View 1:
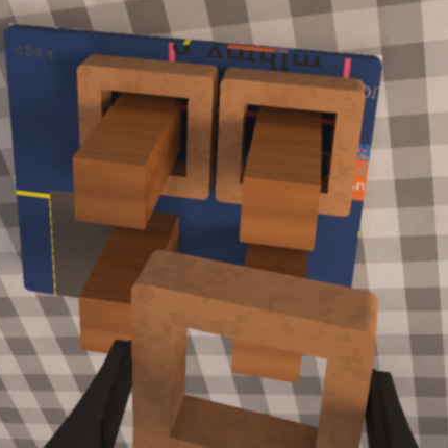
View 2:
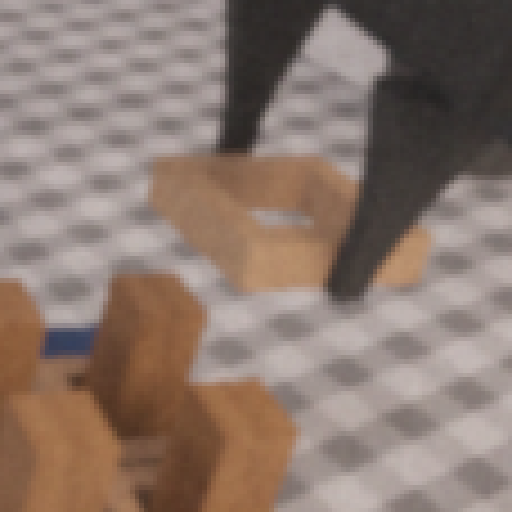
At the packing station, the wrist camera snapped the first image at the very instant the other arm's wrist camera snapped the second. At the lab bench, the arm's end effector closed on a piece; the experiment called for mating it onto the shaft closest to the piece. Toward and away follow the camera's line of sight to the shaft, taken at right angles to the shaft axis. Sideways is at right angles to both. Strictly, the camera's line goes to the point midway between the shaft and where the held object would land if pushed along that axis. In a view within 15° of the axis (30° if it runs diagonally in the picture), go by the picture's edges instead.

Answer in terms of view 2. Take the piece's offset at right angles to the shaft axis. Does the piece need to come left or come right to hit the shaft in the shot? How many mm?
Right, 4.8 mm
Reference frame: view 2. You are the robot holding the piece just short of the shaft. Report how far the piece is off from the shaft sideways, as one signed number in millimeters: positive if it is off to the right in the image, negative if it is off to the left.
-4.8 mm
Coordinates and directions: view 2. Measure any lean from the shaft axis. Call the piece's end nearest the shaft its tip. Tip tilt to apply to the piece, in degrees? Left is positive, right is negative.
+4°
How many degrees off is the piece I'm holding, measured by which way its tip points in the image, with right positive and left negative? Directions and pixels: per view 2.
4°
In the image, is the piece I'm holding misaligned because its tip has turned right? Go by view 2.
Yes
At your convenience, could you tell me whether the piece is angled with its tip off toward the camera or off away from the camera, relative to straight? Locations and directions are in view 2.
Toward
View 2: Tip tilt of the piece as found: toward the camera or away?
As found, the tip is tilted 4° toward the camera.
